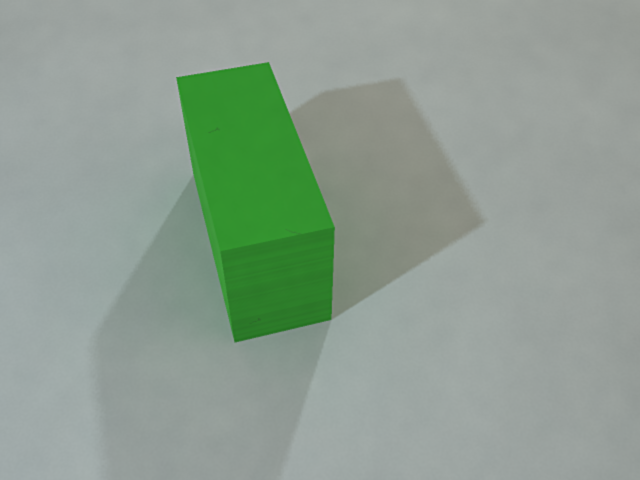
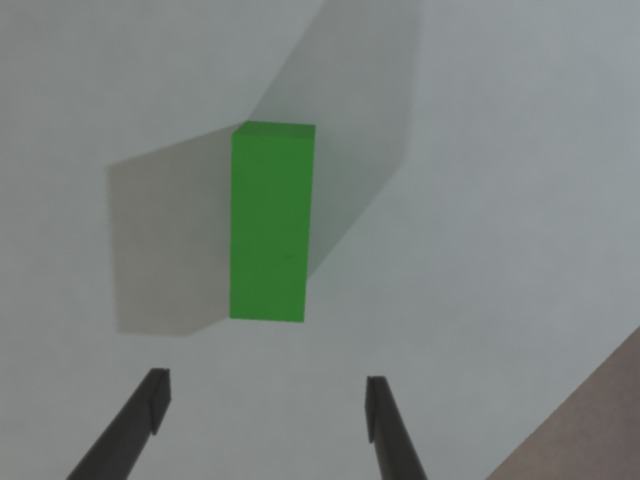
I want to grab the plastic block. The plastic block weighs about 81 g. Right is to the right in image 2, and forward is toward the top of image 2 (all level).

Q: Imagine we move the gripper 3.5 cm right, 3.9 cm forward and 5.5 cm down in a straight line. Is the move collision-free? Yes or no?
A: Yes
